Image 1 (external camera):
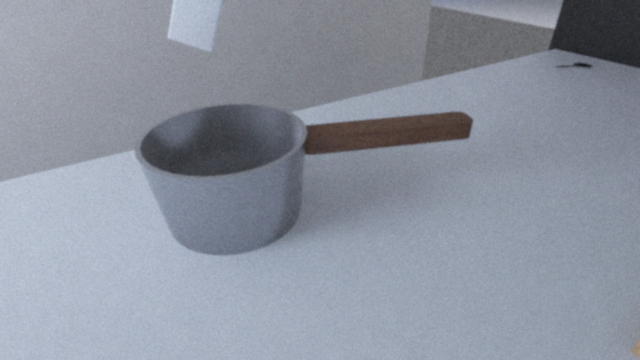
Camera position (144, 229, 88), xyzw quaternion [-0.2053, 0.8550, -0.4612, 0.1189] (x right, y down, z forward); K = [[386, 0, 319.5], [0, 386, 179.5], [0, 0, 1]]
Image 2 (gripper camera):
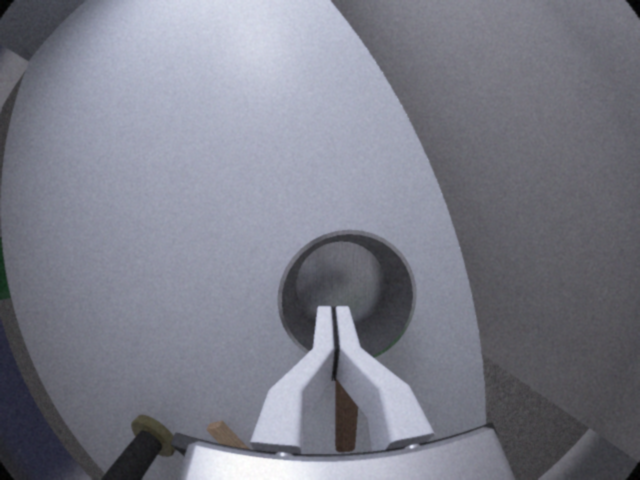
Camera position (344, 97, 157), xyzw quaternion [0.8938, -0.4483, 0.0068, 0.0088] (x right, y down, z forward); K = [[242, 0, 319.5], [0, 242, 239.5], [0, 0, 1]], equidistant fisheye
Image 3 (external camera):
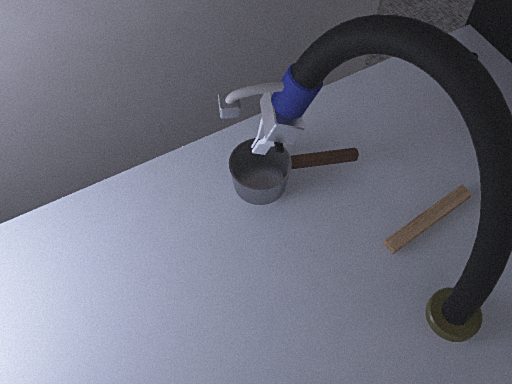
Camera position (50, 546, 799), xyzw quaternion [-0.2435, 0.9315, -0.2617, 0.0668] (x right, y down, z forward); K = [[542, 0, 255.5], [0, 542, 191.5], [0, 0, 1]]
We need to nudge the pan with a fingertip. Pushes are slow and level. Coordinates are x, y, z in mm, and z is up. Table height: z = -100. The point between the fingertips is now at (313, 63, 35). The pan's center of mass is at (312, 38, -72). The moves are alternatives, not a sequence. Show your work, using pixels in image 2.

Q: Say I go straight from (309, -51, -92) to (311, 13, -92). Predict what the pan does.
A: Center of mass: (344, 300)
Path: (400, 339) to (359, 309)
The line of the push goes through the center of mass.
That leaves almost no lever to turn it.
Answer: It slides along with almost no turn.

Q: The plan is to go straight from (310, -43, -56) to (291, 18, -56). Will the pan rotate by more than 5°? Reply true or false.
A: Center of mass: (344, 300)
Path: (407, 348) to (348, 333)
Looking along the push, its line passes 25 mm left of the center of mass.
Pushing on the left turns it clockwise.
Answer: true
